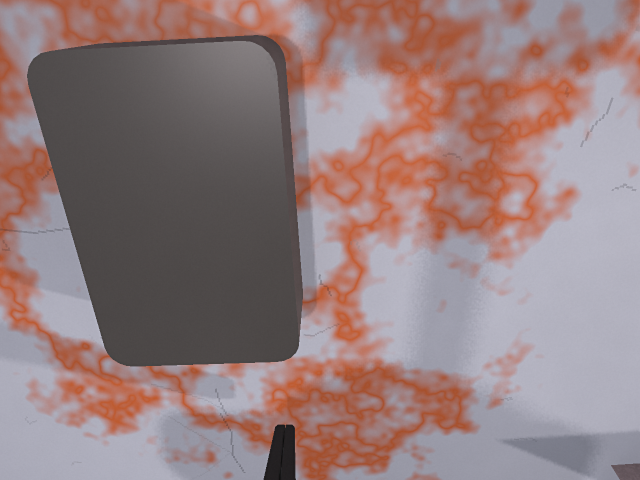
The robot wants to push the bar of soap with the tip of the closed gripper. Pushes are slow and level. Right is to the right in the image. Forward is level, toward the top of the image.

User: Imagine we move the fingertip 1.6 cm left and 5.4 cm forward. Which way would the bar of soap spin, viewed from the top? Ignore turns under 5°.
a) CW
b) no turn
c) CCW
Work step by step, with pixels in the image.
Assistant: The push goes from [285, 433] to [221, 284].
In the image, it goes mostly up.
The center of mass is at [192, 210].
The push's line passes through the center of mass.
Pushing up, through the center of mass, slides it with almost no turn.
Answer: b

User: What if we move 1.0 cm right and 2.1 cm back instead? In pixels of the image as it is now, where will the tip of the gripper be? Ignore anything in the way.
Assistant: [318, 478]

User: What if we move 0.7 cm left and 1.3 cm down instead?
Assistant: [267, 403]

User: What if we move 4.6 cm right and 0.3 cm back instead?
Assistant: [428, 441]

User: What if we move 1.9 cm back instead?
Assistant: [287, 474]

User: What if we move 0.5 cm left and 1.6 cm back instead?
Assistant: [273, 469]

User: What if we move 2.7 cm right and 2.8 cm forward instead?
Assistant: [375, 364]
